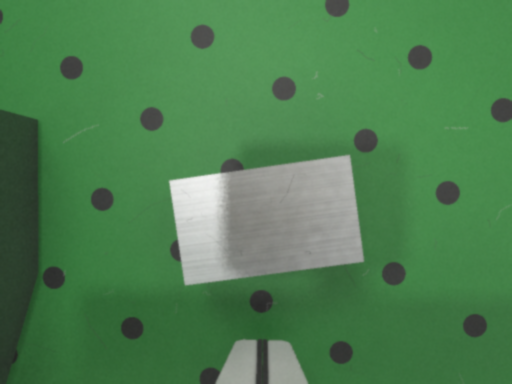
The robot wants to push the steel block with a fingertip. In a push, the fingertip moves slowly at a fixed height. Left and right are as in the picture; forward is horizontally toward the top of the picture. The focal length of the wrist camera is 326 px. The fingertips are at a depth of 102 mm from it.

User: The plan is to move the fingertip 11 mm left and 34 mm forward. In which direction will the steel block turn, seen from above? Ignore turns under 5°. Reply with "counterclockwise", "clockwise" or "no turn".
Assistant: clockwise
